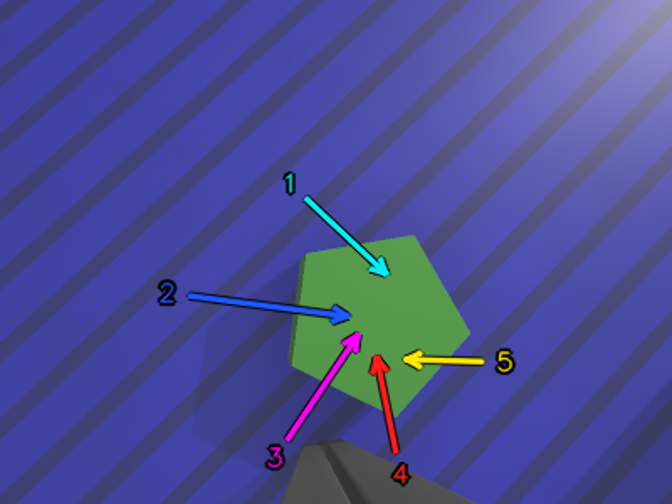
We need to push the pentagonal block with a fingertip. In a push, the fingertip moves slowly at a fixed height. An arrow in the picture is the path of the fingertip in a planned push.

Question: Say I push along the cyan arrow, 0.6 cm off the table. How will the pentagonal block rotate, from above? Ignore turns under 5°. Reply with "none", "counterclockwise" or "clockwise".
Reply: clockwise
